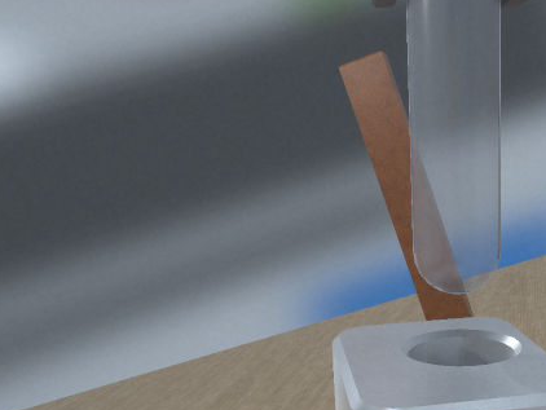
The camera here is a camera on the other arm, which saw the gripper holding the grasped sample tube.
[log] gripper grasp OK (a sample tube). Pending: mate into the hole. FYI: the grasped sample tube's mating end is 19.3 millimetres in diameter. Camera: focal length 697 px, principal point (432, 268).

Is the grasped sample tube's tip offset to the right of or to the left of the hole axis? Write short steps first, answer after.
Tip at (457, 292), hole at (461, 346)
Gap along the axis ≈ 10.6 mm
Pushed straight in, it lands at (458, 337)
Its miss has a component of 3.0 px left
Scale that way ≈ 4.52 px/mm
Offset = 3.0 / 4.52 = 0.7 mm
Answer: left
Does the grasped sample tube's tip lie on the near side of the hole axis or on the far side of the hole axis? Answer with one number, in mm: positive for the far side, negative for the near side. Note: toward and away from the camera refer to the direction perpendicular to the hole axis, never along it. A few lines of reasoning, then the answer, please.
Tip at (457, 292), hole at (461, 346)
Gap along the axis ≈ 10.6 mm
Pushed straight in, it lands at (458, 337)
Its miss has a component of 8.4 px to the far side
Scale that way ≈ 1.36 px/mm
Offset = 8.4 / 1.36 = 6.2 mm
Answer: 6.2
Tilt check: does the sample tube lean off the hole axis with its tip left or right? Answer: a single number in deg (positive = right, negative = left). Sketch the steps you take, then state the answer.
Tip at (457, 292)
50 mm back along its center line: (454, 58)
If it were straight, that would be at (454, 58)
The difference has a component of 0.4 px left
At about 4.8 px/mm, that's 0.4 / 4.8 = 0.1 mm
Its rear end leans asin(0.1 / 50) = 0° that way
Answer: 0
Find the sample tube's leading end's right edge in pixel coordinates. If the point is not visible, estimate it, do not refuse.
(466, 291)
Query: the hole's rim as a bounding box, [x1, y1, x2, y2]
[407, 331, 515, 363]
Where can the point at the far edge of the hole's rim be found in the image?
(460, 331)
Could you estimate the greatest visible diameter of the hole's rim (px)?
107 px
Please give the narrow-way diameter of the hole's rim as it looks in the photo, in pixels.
33 px
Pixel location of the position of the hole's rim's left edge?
(407, 346)
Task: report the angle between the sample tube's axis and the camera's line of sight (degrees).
76 deg
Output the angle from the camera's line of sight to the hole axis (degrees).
72 deg
